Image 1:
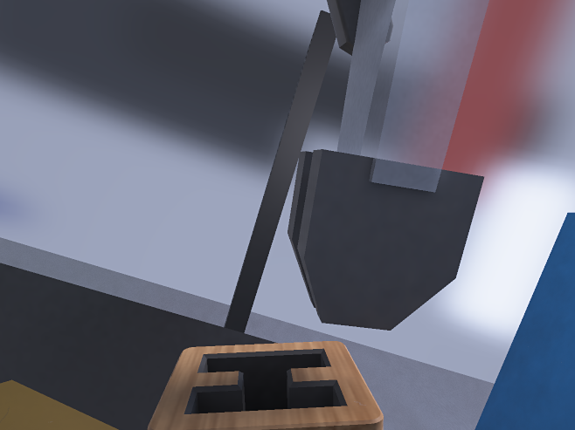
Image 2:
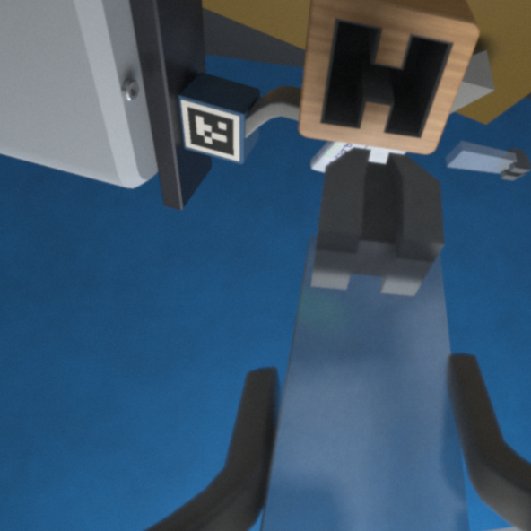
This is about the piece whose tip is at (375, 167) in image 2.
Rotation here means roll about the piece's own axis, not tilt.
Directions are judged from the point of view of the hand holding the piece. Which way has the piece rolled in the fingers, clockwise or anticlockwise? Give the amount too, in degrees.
Clockwise, 9°

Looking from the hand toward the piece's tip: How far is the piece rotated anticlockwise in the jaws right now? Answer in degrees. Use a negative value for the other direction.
-9

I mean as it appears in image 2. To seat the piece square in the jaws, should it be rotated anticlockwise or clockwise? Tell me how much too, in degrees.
Anticlockwise, 9°
